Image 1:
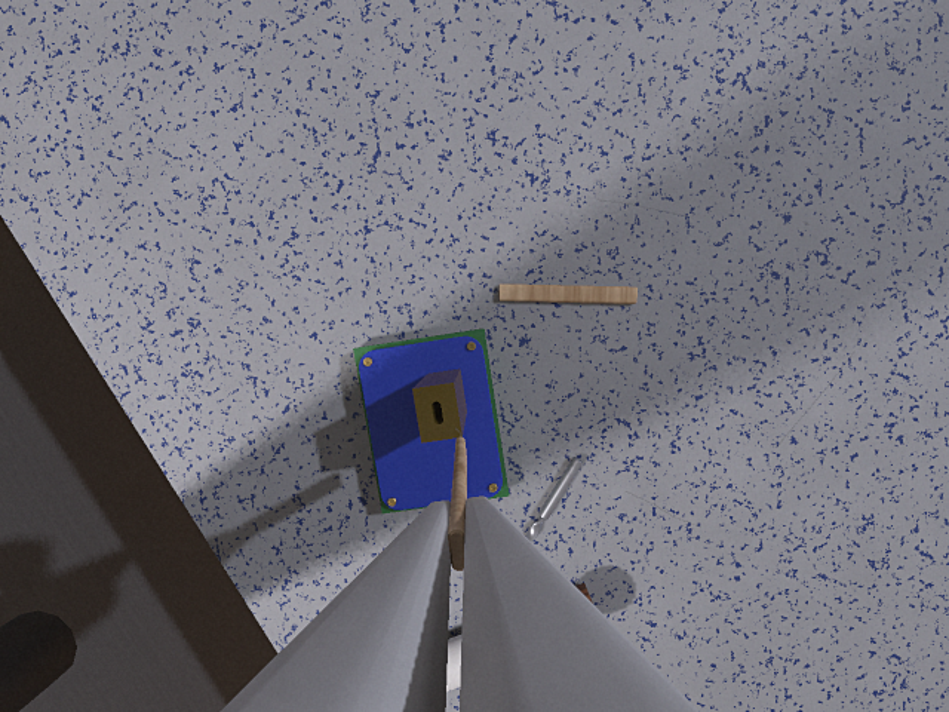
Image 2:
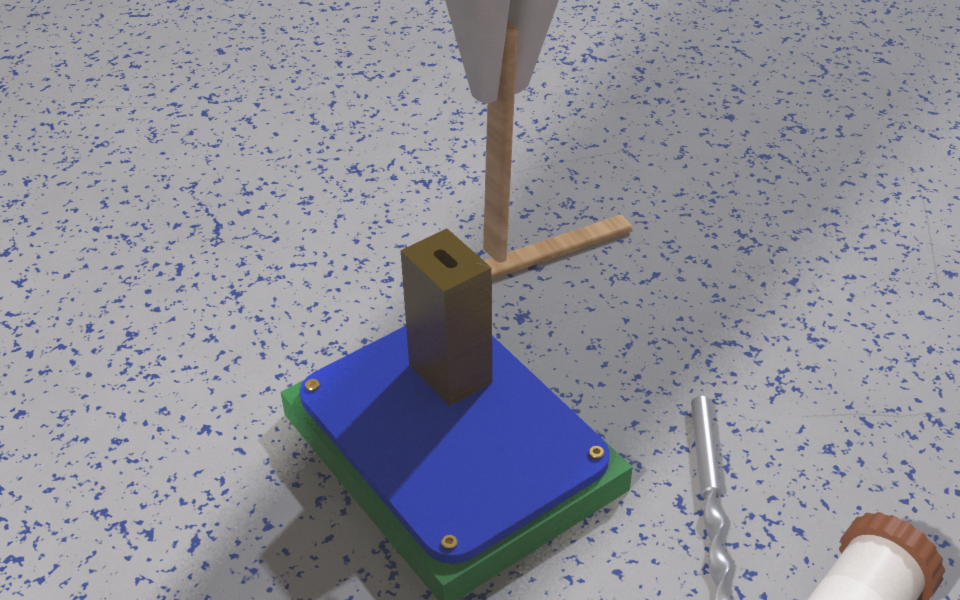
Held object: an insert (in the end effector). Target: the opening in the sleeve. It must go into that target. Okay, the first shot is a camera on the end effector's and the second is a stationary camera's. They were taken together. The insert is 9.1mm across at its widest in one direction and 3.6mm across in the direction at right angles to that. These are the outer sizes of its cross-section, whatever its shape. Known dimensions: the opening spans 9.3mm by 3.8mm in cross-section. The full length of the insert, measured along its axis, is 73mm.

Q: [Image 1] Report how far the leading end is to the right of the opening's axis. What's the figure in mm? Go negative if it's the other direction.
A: +13
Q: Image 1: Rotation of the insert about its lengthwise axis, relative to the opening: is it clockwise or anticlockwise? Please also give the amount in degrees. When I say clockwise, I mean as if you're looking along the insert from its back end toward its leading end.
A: clockwise, 2 deg
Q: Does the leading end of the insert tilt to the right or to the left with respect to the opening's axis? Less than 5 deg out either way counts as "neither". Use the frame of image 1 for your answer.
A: neither
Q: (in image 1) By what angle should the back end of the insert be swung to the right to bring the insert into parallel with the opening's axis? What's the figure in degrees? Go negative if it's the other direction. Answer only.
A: -2
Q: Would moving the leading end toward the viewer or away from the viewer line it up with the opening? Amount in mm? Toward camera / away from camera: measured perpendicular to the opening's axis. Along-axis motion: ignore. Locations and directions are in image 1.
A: toward, 9 mm
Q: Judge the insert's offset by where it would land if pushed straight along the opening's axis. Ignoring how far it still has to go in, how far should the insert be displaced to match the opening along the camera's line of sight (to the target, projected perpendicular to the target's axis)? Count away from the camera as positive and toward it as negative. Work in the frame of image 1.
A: -9 mm
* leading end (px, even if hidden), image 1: (461, 448)
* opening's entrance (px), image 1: (437, 413)
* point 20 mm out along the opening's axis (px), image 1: (431, 425)
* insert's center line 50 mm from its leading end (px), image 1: (459, 504)
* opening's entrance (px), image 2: (445, 258)
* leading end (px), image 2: (494, 254)
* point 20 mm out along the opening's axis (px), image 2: (443, 204)
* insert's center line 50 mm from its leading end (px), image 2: (500, 102)
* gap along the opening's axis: 7 mm
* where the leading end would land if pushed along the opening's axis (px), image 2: (495, 272)
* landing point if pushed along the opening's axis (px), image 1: (462, 443)
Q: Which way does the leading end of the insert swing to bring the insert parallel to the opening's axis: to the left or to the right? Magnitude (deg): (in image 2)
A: right, 2 deg
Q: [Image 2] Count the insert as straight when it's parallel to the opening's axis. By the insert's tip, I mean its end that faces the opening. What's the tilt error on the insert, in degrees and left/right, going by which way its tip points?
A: 2° left
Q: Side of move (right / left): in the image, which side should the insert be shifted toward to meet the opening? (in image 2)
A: Left
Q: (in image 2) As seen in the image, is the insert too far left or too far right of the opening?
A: Too far right
